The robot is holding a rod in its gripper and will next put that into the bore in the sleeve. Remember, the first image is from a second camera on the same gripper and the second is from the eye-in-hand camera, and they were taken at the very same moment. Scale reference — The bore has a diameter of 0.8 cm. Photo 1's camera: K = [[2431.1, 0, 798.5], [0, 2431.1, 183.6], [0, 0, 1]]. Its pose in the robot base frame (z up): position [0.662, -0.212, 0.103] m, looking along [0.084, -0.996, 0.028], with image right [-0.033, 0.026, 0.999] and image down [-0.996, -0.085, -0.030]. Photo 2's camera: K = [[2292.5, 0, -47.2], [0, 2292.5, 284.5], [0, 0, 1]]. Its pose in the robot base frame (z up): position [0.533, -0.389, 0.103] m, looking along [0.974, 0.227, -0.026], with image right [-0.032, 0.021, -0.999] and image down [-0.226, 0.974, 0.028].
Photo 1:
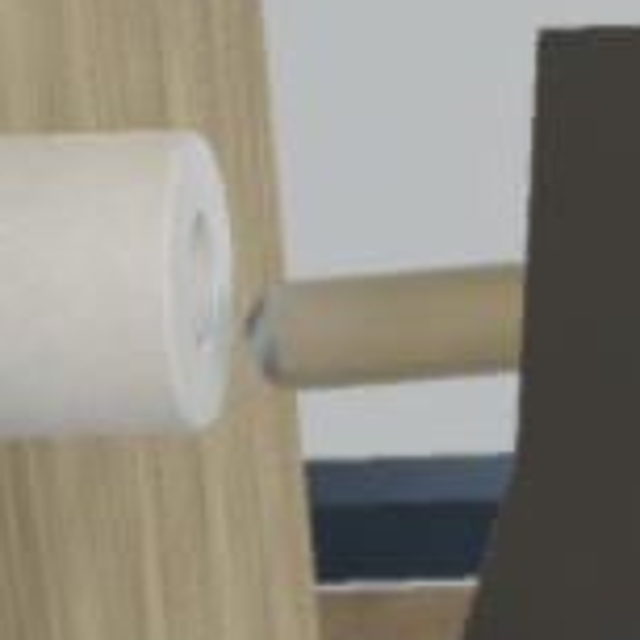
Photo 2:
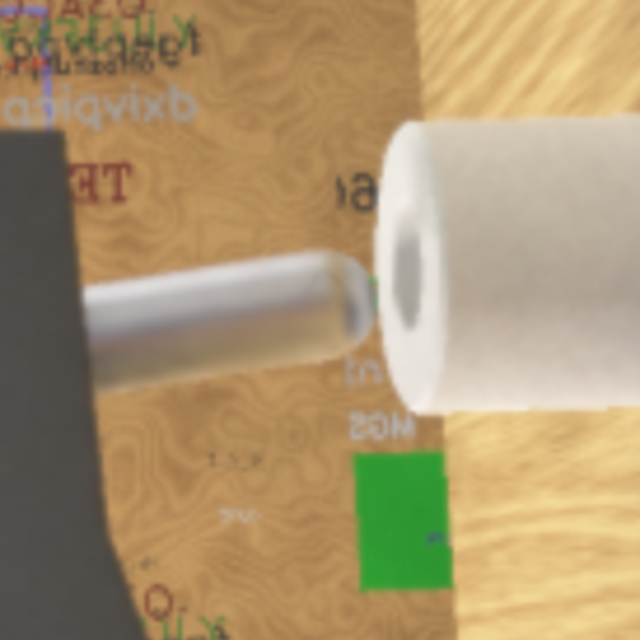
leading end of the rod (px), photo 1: [247, 340]
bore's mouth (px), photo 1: [203, 280]
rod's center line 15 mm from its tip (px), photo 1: [494, 318]
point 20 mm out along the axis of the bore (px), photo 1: [539, 270]
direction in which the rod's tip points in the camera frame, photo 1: [-0.99, 0.09, 0.11]
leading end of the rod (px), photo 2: [374, 296]
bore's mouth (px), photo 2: [406, 267]
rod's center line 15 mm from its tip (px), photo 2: [127, 335]
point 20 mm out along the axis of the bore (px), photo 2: [81, 276]
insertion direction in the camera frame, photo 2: [1.00, -0.03, 0.03]
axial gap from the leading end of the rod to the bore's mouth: 0.0027 m
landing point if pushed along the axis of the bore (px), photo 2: [419, 294]
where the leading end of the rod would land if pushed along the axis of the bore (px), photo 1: [200, 342]
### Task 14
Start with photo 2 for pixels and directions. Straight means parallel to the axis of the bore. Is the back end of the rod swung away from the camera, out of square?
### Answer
Yes
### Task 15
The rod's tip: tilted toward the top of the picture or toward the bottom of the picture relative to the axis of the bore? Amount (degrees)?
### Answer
up, 7.4°
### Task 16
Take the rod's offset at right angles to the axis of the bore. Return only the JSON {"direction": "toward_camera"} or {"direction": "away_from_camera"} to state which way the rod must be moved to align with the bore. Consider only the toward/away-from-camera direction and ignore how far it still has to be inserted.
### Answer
{"direction": "away_from_camera"}
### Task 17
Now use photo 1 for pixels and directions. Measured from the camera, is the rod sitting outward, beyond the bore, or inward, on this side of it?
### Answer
Inward
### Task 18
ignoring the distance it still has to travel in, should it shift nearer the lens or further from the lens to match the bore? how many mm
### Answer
further from the lens, 1.0 mm
